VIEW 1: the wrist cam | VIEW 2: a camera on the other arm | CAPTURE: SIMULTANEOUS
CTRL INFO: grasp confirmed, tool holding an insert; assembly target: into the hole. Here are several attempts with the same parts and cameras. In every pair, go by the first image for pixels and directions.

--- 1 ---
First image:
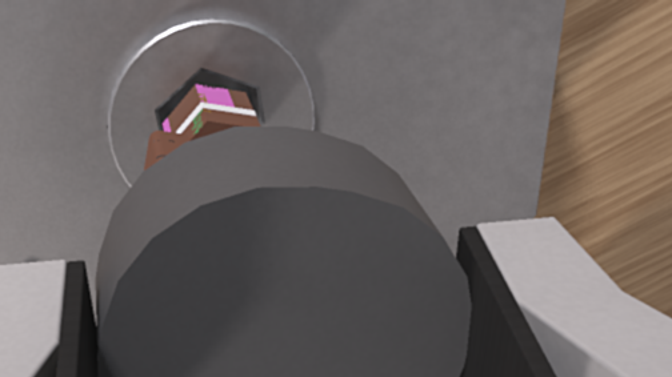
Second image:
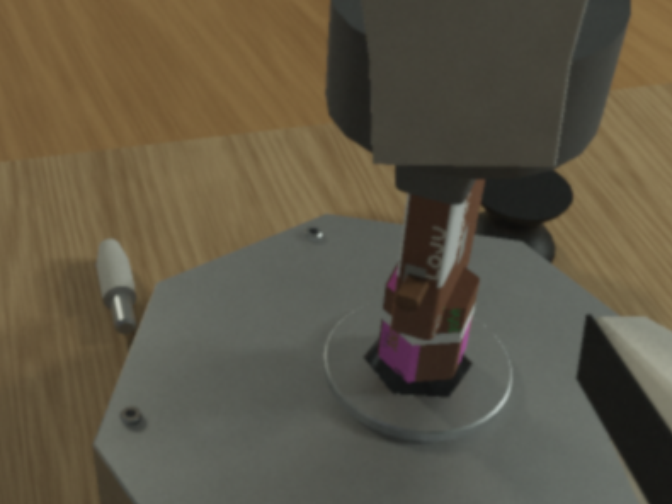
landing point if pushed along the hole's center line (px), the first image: [210, 126]
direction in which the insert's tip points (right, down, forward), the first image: [-0.12, -0.55, 0.82]

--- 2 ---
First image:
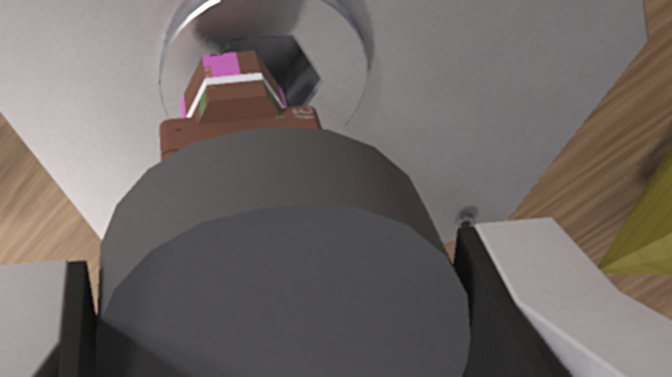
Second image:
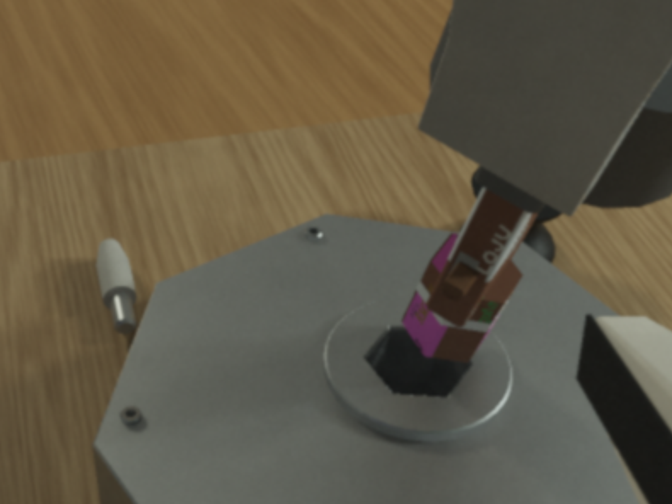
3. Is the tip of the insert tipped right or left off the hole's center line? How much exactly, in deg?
left, 2.7 degrees
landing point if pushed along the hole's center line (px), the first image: [229, 78]
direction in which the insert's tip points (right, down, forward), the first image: [-0.07, -0.64, 0.77]

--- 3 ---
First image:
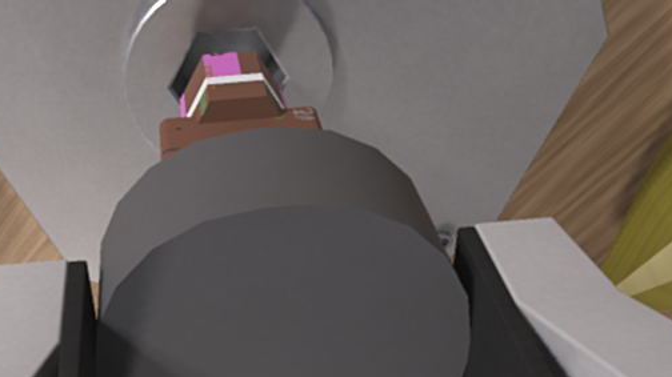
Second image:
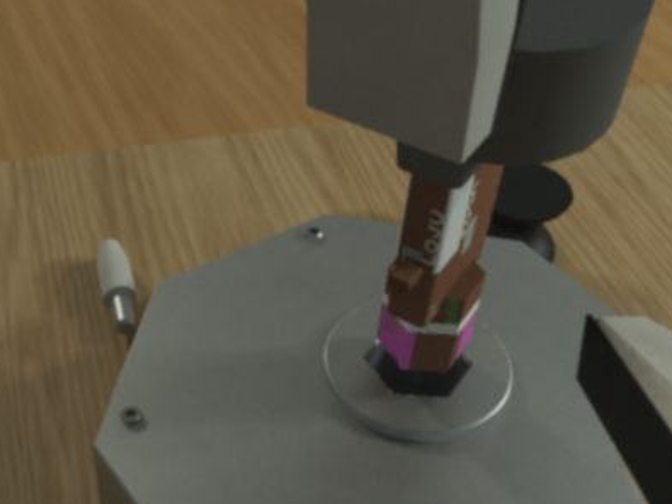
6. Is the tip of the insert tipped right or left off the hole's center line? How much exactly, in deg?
0.0 degrees
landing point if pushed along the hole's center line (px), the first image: [228, 82]
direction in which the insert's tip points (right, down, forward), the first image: [-0.07, -0.64, 0.77]

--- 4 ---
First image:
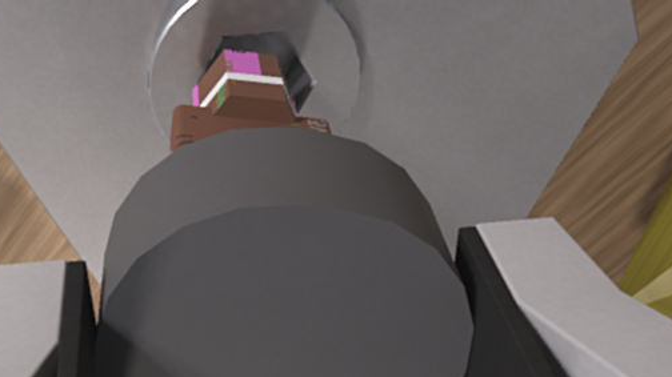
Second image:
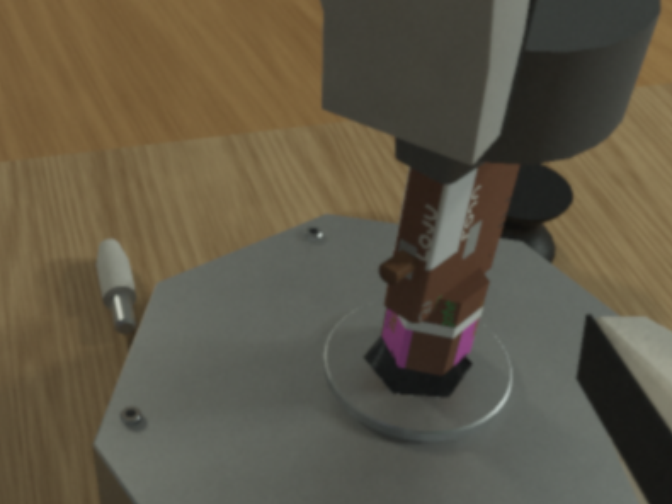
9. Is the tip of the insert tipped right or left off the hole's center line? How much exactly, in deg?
right, 1.8 degrees
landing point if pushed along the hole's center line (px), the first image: [242, 88]
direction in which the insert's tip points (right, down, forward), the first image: [-0.04, -0.64, 0.77]
